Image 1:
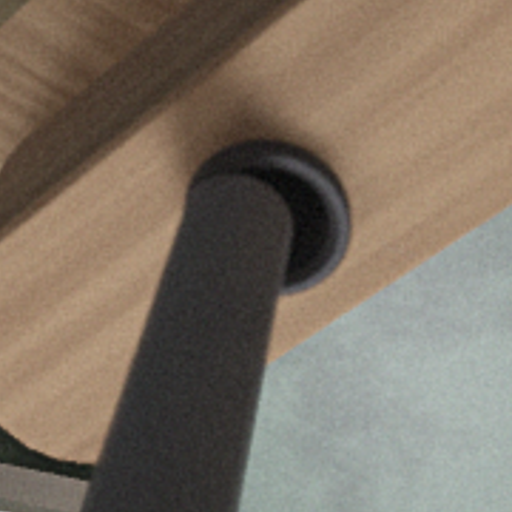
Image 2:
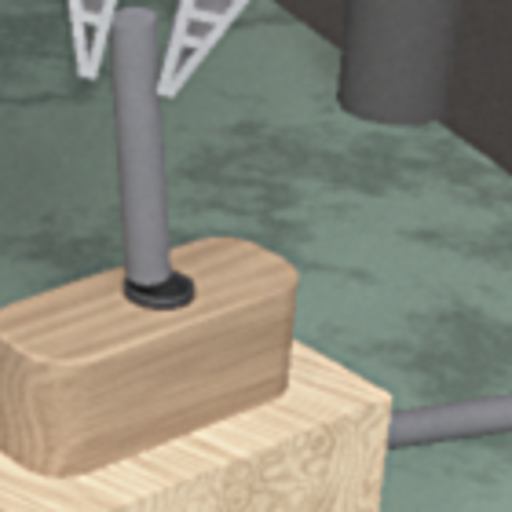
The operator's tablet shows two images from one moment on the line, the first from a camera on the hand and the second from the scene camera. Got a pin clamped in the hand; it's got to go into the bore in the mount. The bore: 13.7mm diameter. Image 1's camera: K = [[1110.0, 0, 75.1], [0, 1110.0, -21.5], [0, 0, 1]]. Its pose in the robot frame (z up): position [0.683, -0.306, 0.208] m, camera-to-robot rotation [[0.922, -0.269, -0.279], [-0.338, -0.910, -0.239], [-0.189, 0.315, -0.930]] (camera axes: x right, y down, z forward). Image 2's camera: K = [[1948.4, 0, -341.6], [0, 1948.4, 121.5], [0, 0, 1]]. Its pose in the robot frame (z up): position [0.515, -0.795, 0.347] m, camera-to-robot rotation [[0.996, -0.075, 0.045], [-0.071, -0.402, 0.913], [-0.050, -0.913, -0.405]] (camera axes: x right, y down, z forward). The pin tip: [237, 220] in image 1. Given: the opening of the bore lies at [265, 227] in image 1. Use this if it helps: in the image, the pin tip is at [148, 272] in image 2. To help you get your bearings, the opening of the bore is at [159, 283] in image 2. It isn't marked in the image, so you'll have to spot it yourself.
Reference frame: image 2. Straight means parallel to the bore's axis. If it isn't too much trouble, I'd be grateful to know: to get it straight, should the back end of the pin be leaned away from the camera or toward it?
Away
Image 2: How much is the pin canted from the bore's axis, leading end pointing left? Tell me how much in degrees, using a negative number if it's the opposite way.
-5.7
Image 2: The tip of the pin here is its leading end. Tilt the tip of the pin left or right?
Left
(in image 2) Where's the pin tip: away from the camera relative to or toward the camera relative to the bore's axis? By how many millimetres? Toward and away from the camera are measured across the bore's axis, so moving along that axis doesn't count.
Away, 1.7 mm
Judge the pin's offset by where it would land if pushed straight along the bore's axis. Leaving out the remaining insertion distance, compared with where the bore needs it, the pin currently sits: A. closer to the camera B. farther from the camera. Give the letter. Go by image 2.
B
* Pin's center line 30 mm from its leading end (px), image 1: [180, 433]
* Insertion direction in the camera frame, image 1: [0.19, -0.31, 0.93]
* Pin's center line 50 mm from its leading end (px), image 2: [137, 100]
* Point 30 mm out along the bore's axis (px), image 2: [165, 177]
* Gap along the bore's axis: 2.1 mm
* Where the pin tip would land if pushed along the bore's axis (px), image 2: [147, 279]
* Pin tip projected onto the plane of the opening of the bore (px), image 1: [238, 210]
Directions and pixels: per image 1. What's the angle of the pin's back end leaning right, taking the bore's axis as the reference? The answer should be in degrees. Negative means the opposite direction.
-5.5
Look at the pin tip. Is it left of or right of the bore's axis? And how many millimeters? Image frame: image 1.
Left, 3.0 mm
